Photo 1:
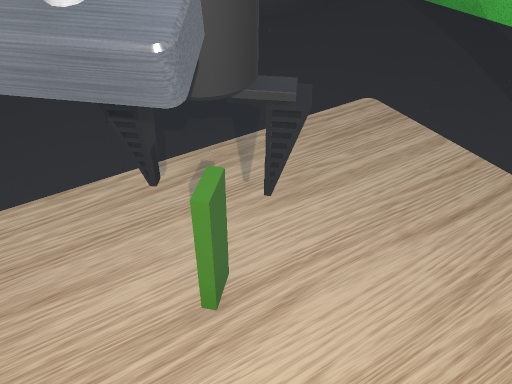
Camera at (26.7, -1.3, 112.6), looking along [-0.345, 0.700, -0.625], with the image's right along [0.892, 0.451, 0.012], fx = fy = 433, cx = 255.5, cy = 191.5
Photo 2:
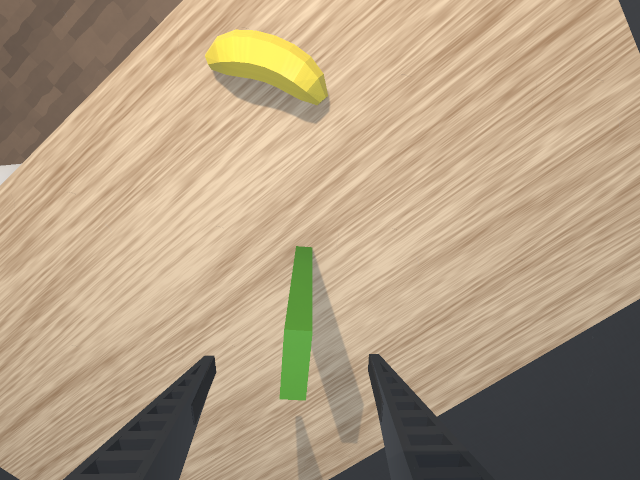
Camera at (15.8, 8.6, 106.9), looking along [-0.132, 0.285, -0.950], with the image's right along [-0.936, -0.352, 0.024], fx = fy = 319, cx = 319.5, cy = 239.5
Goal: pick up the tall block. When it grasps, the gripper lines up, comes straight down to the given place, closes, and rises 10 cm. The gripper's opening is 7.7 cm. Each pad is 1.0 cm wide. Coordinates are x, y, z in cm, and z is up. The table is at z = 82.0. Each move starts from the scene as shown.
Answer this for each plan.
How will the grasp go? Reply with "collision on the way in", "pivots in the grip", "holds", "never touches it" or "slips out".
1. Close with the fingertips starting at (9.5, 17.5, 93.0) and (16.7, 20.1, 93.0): holds
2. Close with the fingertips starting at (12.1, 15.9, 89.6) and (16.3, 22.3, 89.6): holds
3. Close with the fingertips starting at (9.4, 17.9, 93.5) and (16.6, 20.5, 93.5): holds
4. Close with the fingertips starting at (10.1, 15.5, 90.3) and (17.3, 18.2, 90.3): holds
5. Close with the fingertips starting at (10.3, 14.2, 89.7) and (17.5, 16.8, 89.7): never touches it
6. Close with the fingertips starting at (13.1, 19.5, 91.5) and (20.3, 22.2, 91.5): collision on the way in
